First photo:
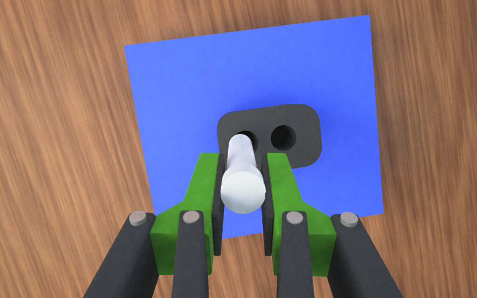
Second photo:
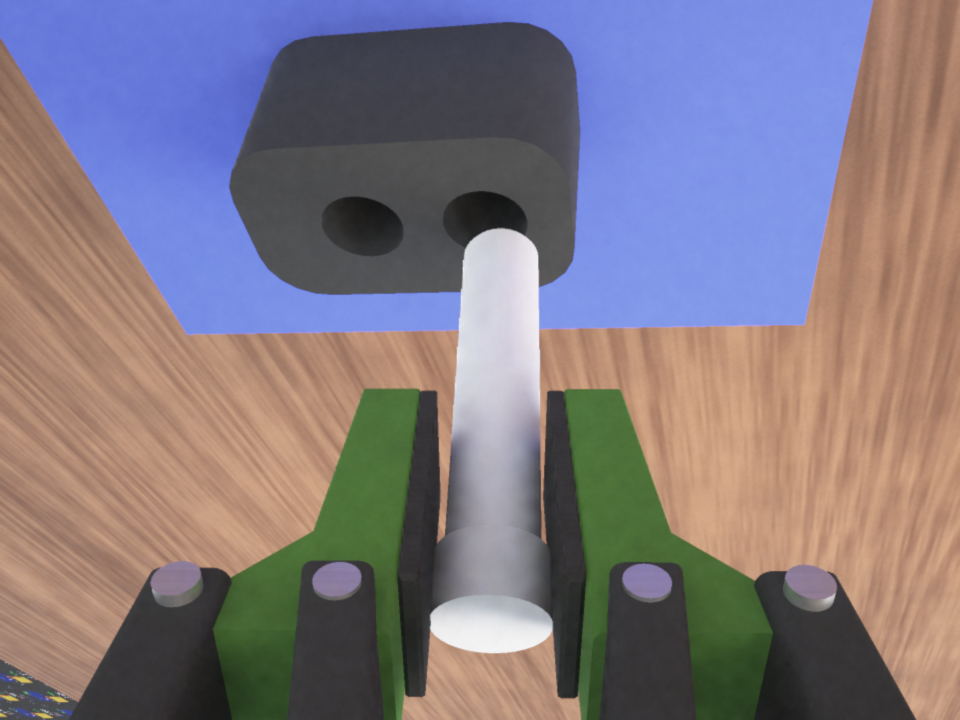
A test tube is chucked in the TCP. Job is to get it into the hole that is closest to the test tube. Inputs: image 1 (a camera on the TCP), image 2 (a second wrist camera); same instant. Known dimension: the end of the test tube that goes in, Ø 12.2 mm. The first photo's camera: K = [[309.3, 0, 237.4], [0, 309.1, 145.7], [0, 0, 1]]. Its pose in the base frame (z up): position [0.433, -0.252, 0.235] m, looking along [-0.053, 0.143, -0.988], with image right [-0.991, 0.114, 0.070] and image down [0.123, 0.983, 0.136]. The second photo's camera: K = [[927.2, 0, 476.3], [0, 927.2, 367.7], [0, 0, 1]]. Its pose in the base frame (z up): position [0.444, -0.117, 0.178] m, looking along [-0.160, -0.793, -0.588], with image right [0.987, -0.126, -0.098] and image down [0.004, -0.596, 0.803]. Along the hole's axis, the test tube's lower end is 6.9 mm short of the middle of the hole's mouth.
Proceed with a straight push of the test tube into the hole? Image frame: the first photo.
No. Tilt the test tube's rear end 3.6° right and 6.0° toward the top of the picture, pivoting on its tip. Shift the test tube 3.3 mm right. Then guide it straight in.

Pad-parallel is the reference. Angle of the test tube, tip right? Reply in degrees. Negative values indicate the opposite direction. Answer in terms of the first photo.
-1.3
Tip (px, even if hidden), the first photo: (240, 144)
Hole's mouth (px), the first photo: (245, 143)
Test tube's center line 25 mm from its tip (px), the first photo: (241, 157)
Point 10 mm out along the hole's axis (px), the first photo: (247, 146)
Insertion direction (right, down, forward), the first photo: [-0.07, -0.14, 0.99]
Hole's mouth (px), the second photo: (485, 223)
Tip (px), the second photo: (501, 254)
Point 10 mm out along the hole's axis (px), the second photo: (479, 266)
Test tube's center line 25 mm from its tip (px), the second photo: (497, 366)
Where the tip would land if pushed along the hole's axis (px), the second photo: (504, 224)
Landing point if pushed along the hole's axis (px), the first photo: (239, 143)
